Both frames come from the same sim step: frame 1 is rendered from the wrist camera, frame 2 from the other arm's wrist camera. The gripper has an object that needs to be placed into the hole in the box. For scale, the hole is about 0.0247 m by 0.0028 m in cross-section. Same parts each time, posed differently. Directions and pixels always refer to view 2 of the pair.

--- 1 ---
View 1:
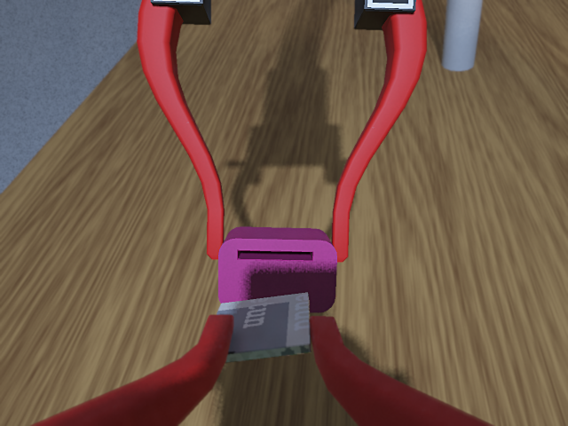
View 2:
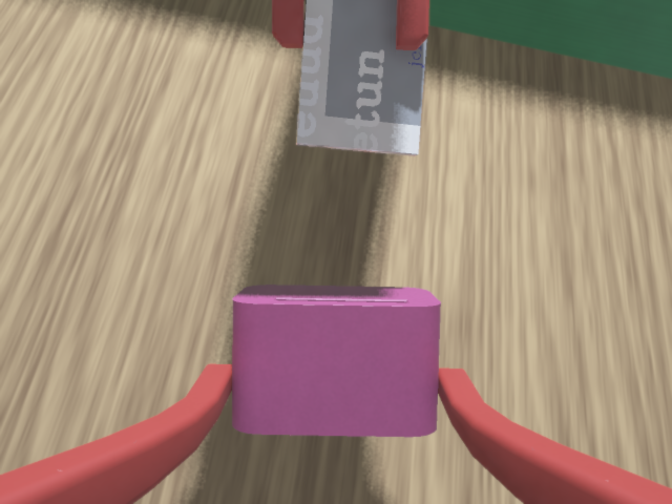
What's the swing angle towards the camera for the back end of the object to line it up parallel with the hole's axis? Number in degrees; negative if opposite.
3

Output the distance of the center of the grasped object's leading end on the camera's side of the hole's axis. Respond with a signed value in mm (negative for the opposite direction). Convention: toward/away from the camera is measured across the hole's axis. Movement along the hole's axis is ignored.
-6.5

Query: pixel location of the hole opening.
(341, 300)

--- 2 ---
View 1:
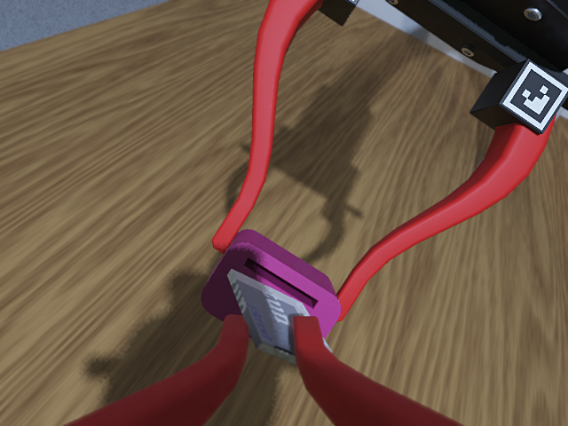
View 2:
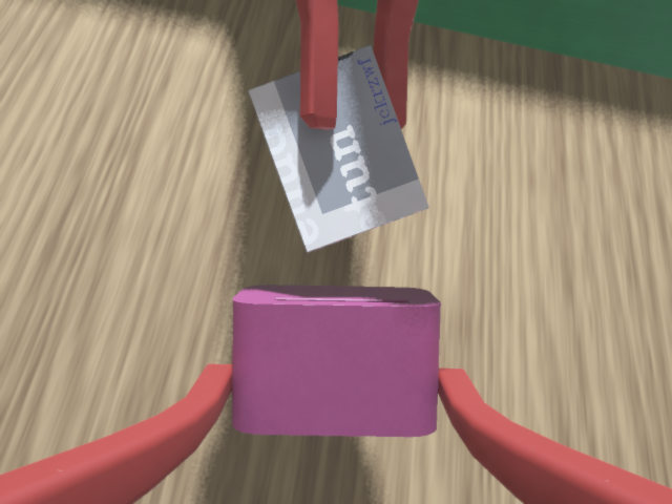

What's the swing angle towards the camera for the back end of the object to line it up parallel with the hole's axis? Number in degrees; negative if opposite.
3

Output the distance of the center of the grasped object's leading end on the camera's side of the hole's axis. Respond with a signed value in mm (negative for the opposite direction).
-0.6

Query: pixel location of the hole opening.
(341, 300)

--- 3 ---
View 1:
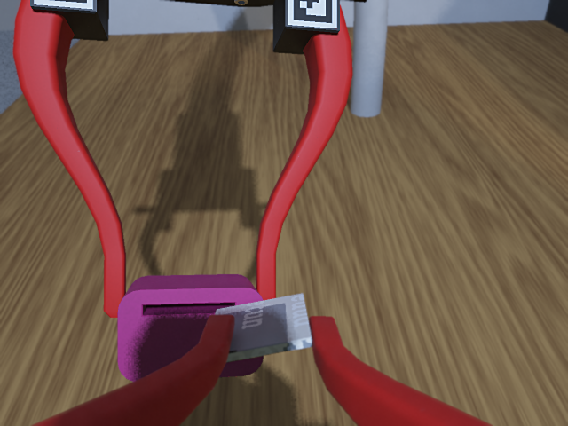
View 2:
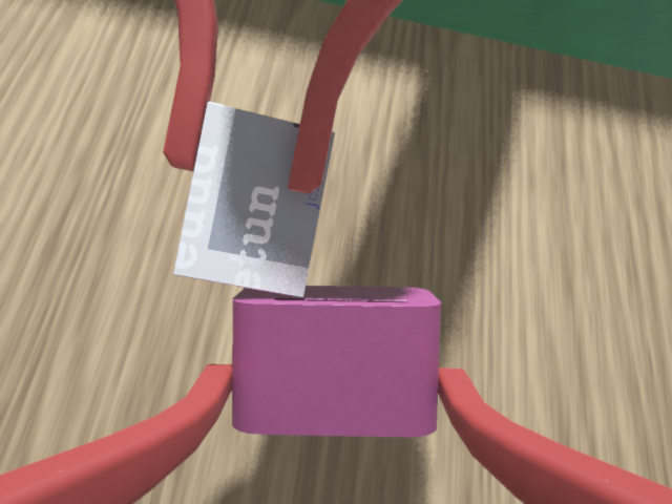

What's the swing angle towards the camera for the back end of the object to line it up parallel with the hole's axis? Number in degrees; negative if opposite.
5

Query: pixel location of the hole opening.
(341, 300)

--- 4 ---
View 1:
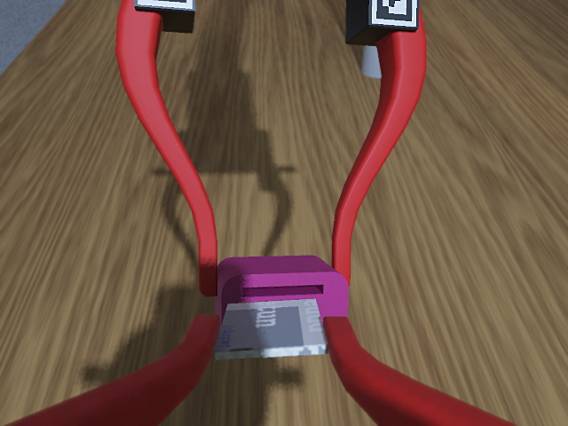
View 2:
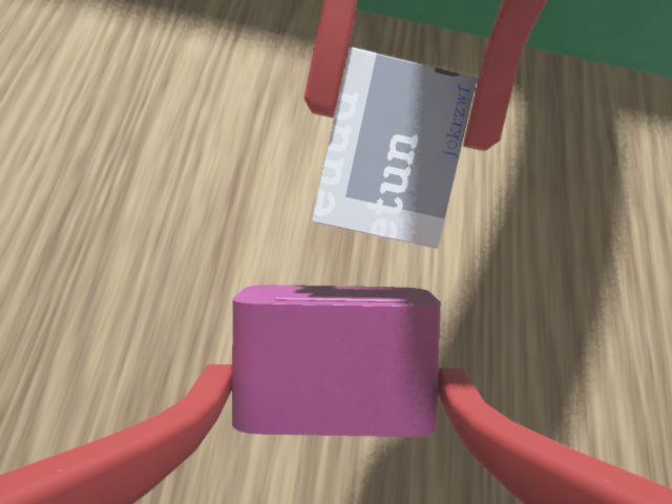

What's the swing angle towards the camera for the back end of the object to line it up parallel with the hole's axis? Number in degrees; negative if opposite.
1

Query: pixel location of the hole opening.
(341, 300)

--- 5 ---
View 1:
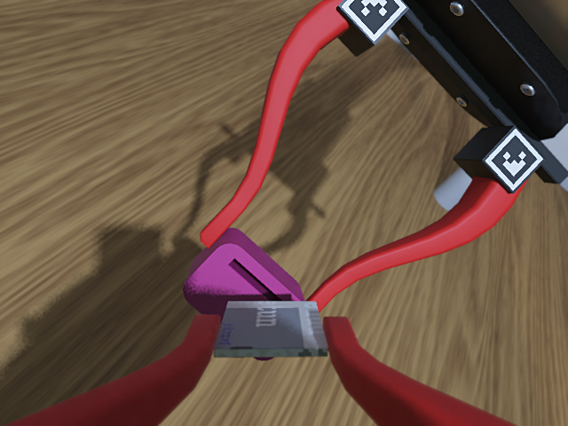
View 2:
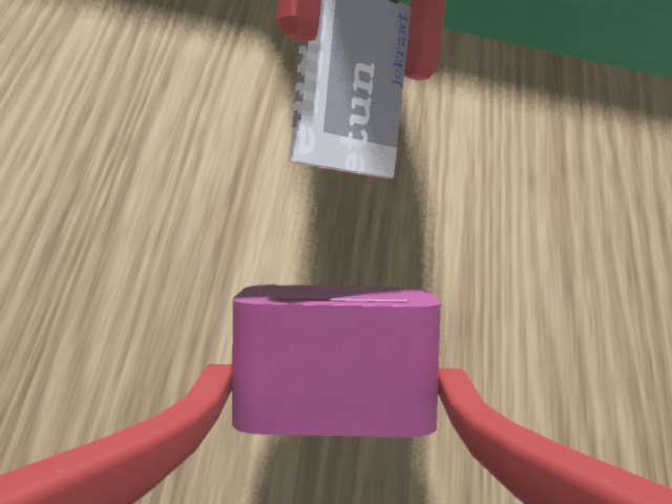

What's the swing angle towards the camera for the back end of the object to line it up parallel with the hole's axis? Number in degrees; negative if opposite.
0

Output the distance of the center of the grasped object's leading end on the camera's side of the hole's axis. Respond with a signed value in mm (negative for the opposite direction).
3.9

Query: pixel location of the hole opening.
(341, 300)
